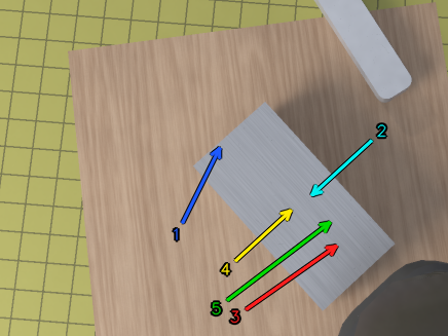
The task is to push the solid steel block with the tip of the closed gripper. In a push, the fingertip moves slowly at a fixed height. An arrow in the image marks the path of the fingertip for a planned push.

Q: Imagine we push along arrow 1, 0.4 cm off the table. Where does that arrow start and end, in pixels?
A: From (182, 222) to (219, 148)

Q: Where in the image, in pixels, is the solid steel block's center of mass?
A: (294, 205)

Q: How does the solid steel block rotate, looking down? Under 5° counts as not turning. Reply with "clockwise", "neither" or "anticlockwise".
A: clockwise
